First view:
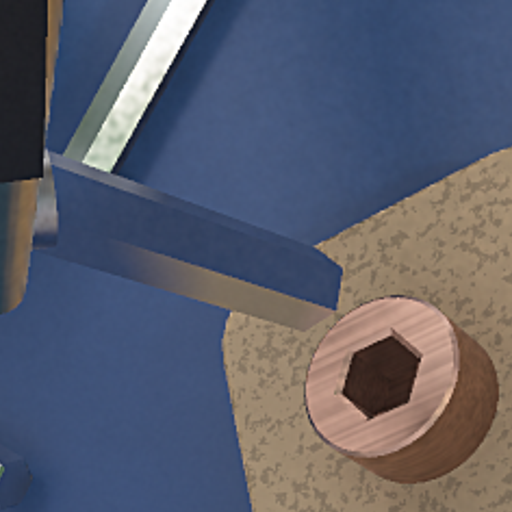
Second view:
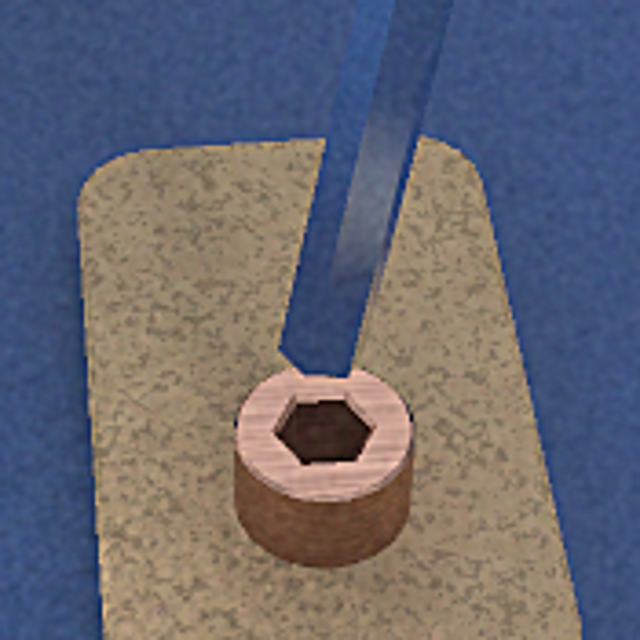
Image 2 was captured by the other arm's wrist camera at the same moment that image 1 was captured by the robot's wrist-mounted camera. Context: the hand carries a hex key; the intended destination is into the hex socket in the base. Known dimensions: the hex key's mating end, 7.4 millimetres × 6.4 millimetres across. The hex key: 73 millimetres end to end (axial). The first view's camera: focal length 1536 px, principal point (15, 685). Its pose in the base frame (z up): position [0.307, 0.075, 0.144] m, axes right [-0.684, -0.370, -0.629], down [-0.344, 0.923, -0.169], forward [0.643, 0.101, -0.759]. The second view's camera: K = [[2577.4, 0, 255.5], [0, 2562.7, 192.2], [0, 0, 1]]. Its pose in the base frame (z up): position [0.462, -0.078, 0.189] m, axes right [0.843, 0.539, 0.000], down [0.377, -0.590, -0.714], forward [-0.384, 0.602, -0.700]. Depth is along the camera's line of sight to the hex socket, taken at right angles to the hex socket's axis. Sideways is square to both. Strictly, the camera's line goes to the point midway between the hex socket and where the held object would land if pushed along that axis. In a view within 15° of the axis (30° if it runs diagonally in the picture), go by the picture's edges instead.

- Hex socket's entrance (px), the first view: (377, 374)
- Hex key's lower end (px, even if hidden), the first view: (313, 291)
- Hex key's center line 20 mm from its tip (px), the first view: (163, 241)
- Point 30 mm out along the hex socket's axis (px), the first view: (209, 254)
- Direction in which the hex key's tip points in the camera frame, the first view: [0.74, 0.03, 0.68]
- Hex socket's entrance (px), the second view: (324, 427)
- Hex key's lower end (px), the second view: (319, 354)
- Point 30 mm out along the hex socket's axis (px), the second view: (331, 184)
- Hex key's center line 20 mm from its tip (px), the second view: (365, 168)
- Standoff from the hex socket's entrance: 13.2 mm
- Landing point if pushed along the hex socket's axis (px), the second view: (317, 455)
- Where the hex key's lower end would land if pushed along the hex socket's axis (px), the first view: (380, 341)

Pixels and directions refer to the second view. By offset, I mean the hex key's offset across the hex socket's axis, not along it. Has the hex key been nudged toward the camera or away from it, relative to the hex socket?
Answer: Toward it

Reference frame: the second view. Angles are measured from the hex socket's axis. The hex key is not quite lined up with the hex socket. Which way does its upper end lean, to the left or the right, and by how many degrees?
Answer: To the right, 9°

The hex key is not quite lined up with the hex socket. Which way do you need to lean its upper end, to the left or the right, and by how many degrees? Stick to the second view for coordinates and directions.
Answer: To the left, 9°

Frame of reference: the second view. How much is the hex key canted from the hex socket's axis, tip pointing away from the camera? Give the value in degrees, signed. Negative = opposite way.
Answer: -7

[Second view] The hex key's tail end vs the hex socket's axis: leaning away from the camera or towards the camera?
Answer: Away

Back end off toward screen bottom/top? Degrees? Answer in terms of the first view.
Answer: Toward screen bottom, 11°
